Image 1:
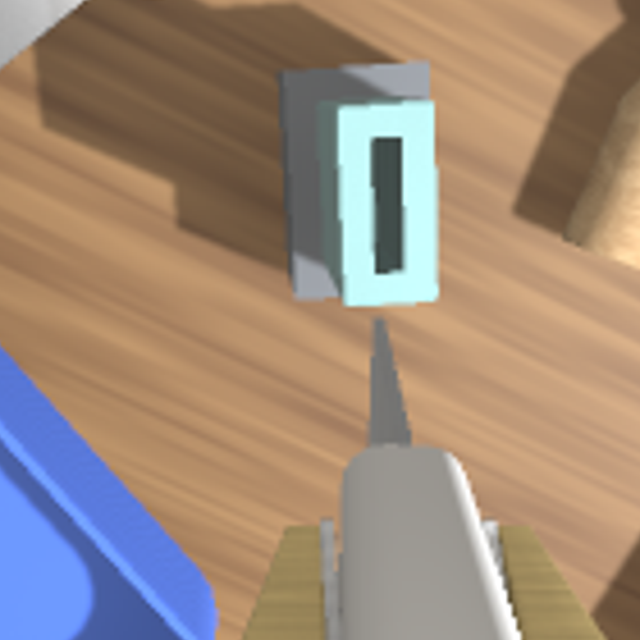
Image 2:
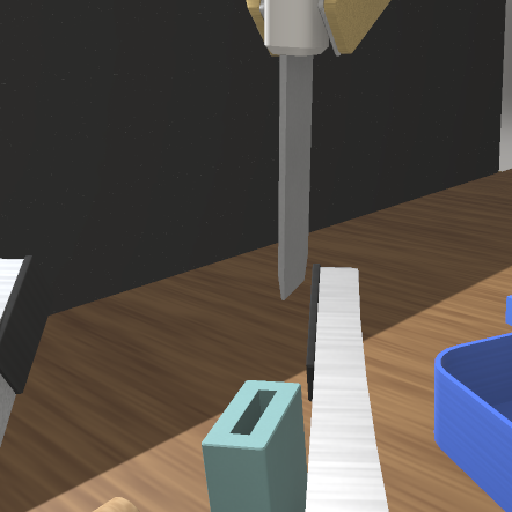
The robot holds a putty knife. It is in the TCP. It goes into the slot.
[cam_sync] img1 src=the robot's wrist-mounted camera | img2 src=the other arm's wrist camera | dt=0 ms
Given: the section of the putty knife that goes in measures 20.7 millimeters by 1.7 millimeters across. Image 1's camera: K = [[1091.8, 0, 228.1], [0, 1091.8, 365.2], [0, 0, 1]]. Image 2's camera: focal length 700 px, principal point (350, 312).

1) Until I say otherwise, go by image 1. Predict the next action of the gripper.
Swing the putty knife's back end 5 deg right, pivoting on its leading end. Roll it 4 deg counterclockwise, as seen from its back end. Move the putty knife 5.4 mm right and 22.9 mm up in the image. Then slide it straight in.
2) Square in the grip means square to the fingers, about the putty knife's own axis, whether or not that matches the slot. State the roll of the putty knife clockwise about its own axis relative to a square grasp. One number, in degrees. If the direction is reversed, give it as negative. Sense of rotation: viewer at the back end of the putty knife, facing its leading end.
0
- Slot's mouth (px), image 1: (387, 206)
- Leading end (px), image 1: (374, 368)
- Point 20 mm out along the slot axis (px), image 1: (404, 220)
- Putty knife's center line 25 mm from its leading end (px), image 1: (381, 415)
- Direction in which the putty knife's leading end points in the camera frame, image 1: [0.09, -0.26, 0.96]
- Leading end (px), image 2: (293, 290)
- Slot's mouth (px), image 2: (254, 411)
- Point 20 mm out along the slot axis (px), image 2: (248, 346)
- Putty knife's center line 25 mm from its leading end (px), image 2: (294, 206)
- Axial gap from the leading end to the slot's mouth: 28.3 mm
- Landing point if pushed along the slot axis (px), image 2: (299, 376)
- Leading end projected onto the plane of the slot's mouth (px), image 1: (354, 329)
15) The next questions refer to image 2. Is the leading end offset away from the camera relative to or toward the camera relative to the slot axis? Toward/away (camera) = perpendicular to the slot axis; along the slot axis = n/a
Away
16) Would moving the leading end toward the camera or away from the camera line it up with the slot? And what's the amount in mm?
Toward, 19.0 mm
